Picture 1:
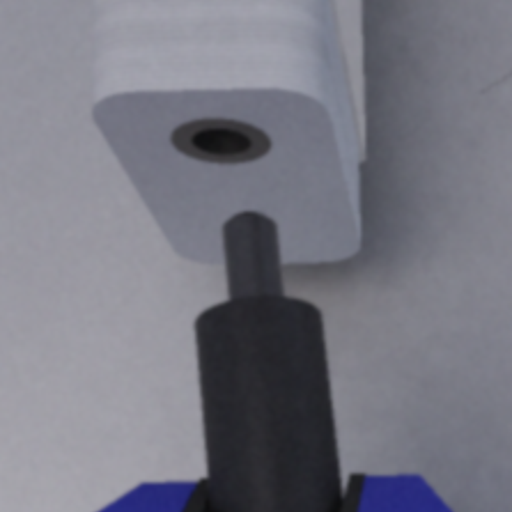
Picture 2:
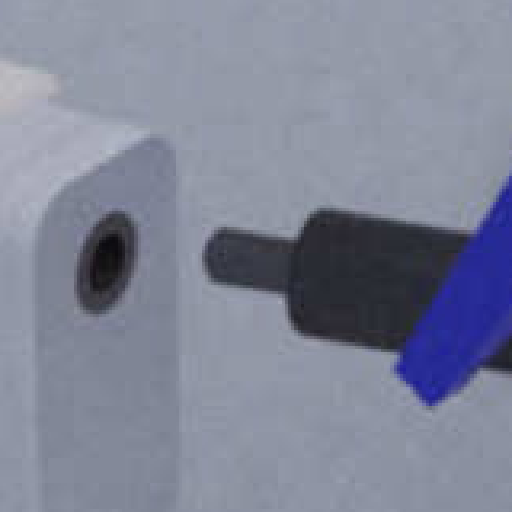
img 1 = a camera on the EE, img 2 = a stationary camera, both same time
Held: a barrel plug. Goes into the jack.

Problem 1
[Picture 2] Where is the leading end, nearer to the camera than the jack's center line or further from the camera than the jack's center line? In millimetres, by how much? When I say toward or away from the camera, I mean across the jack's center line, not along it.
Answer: 1.4 mm further

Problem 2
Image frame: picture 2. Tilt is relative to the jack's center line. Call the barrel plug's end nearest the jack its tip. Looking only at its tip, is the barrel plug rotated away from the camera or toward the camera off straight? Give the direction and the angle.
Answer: Toward the camera, 2.9°

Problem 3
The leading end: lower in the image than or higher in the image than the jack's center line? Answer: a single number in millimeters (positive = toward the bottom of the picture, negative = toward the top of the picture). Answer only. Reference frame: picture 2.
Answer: -3.7

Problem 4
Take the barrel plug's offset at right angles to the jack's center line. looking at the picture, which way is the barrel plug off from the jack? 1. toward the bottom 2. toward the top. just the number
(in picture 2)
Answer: 2
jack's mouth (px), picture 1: (221, 141)
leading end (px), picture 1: (248, 220)
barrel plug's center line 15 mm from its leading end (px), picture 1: (263, 359)
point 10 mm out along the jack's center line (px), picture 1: (221, 231)
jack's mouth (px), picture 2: (106, 263)
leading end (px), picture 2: (212, 253)
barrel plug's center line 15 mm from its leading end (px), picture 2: (354, 279)
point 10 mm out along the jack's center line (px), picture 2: (194, 289)
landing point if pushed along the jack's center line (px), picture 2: (125, 228)
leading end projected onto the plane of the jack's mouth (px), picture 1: (248, 129)
